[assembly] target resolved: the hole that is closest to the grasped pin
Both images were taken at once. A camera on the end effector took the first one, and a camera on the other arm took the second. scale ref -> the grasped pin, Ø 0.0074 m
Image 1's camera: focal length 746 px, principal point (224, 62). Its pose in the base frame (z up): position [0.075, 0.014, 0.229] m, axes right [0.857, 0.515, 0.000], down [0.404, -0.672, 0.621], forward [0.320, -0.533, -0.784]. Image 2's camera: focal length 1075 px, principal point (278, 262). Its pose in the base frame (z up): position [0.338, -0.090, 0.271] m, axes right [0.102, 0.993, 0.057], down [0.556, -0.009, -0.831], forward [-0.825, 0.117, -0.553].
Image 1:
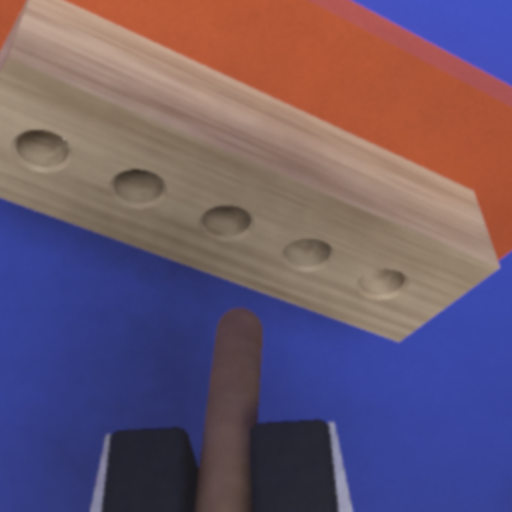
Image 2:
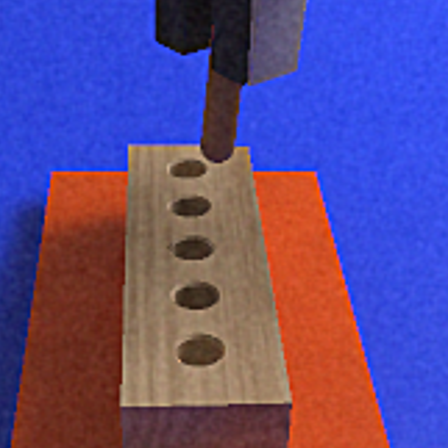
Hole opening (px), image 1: (226, 223)
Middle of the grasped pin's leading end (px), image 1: (241, 314)
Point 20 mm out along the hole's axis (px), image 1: (226, 318)
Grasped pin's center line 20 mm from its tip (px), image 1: (230, 427)
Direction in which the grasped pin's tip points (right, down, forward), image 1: [0.09, -0.49, 0.87]
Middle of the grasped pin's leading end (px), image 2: (215, 161)
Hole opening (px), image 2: (192, 247)
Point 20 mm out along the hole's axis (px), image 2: (193, 170)
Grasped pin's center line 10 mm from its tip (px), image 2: (220, 117)
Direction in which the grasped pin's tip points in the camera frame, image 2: [-0.12, 0.91, 0.40]
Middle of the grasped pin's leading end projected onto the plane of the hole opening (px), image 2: (213, 247)
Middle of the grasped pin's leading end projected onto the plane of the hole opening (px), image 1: (239, 209)
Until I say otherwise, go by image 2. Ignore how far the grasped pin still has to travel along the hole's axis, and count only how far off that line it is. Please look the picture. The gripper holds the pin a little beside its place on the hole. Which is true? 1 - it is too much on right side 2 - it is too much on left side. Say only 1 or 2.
1
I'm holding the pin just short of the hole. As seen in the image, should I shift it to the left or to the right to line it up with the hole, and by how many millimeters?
To the left, 4.8 mm
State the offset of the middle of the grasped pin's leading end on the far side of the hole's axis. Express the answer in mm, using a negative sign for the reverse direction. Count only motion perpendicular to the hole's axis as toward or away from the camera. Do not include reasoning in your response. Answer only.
0.4
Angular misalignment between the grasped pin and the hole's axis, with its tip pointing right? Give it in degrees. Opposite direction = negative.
-4.3
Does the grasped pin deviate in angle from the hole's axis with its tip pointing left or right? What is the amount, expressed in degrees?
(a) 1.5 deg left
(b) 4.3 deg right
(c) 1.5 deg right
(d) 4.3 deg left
d
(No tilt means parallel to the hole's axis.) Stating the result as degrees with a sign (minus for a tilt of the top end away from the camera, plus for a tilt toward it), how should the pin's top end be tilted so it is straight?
+9.4°
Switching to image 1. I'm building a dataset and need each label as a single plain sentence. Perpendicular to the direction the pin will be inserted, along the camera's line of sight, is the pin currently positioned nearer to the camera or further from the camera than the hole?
It is positioned nearer to the camera.
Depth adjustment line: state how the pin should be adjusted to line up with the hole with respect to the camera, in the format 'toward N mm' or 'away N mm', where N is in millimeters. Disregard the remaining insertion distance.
away 4.2 mm
